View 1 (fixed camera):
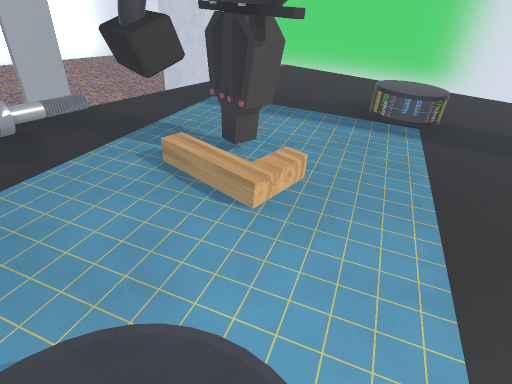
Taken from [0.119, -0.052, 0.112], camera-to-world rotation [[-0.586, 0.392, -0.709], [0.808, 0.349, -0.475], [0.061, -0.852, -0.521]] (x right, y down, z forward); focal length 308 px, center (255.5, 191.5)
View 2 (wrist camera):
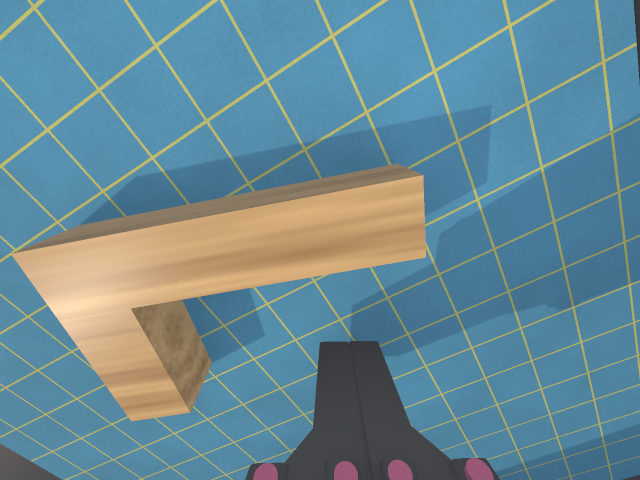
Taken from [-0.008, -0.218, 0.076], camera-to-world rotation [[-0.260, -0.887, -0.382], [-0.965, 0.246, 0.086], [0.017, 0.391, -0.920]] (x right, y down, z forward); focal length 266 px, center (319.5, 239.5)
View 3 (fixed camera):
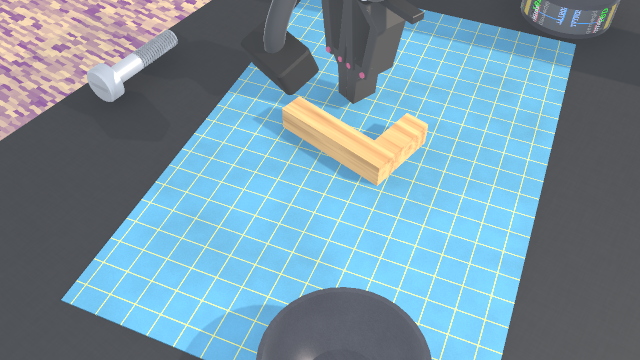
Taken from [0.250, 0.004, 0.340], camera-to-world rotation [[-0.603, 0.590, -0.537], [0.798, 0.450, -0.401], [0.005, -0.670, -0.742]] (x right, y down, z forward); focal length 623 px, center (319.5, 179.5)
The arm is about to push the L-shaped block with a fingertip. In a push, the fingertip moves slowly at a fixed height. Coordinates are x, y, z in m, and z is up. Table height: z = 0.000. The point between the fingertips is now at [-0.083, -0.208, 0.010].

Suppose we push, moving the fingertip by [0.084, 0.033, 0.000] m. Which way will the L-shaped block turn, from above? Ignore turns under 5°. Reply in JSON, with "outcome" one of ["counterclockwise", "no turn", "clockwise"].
{"outcome": "counterclockwise"}
